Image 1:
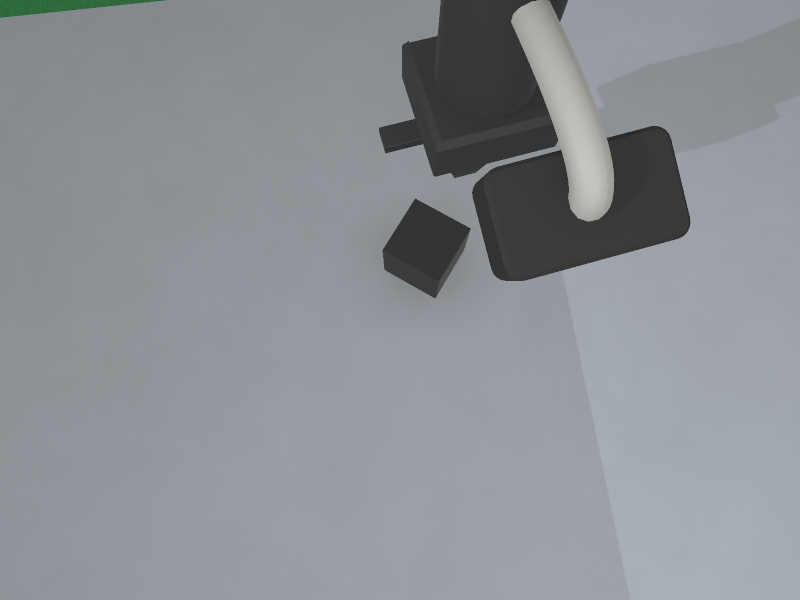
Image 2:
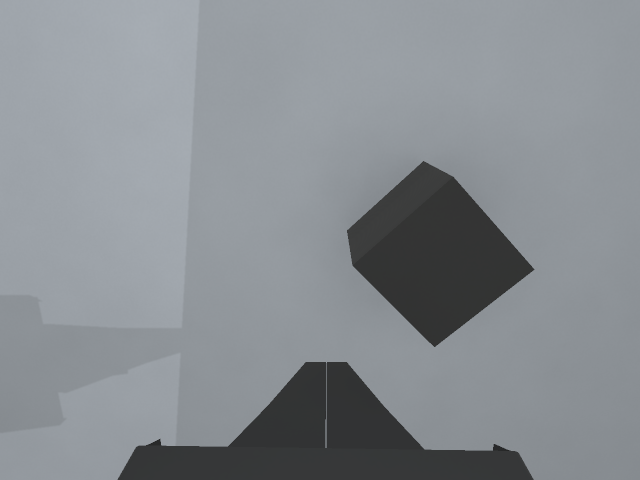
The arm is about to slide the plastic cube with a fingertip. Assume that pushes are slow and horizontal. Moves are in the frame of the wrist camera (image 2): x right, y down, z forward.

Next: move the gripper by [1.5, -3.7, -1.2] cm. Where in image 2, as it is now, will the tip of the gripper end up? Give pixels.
[376, 259]

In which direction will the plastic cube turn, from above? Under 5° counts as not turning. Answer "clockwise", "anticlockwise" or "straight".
clockwise
